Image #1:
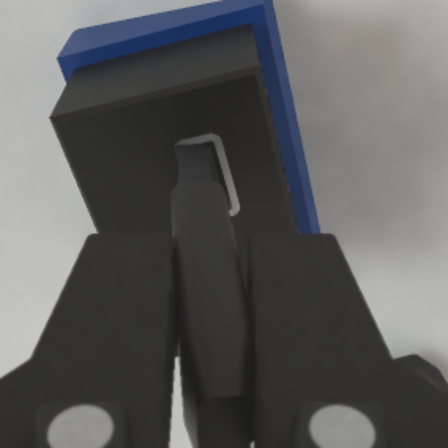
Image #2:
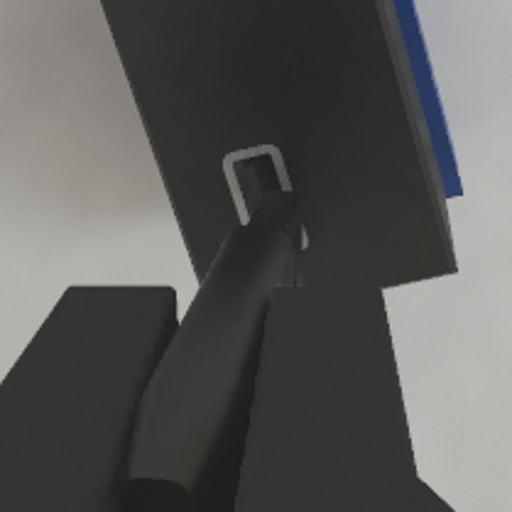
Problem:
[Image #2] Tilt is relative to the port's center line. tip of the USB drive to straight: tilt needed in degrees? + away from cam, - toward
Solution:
-4°
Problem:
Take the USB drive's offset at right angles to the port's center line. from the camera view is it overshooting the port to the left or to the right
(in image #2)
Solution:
to the right
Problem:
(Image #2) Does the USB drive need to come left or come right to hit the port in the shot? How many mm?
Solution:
Left, 2.9 mm
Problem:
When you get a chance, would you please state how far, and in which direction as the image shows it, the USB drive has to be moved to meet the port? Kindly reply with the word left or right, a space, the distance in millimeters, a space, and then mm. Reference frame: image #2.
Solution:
left 2.9 mm
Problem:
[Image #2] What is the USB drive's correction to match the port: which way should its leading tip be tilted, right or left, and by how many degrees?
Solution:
Left, 6 degrees
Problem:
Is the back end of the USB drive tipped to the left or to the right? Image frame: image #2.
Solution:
left
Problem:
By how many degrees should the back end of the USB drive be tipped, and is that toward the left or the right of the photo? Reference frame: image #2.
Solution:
6°, toward the right.
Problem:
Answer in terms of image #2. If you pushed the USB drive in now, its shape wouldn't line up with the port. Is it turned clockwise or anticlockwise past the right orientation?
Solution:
It's turned clockwise past it.
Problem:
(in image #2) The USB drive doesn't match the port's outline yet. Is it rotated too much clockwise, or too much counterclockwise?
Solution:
It's rotated too much clockwise.
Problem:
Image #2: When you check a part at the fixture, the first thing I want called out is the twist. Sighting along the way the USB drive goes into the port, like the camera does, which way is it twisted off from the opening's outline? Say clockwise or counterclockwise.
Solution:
clockwise
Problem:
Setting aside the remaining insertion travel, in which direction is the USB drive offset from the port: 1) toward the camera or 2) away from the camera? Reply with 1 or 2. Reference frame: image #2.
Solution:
2
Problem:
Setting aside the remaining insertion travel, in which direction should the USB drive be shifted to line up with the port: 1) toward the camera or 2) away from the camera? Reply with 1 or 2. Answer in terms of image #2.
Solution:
1
